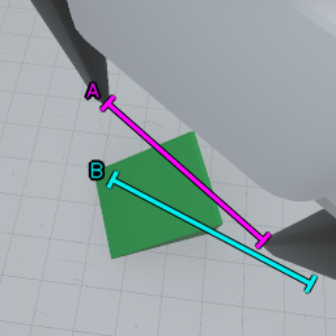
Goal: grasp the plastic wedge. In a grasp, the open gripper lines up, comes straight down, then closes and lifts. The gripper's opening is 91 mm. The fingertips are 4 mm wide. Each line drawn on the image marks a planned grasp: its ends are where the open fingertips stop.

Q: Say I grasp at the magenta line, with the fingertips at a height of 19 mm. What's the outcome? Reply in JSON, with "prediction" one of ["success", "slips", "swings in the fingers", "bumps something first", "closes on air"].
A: {"prediction": "slips"}
